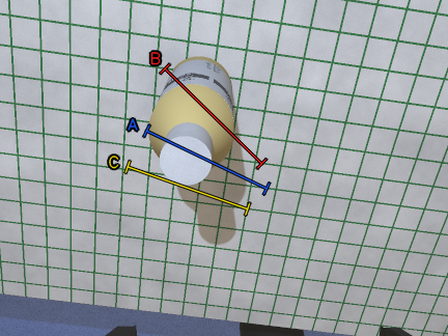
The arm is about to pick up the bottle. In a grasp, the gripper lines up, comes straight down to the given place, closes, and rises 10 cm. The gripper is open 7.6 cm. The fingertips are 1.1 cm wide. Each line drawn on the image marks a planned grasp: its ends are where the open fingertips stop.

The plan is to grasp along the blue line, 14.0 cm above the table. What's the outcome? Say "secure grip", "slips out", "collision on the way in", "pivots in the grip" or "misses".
secure grip
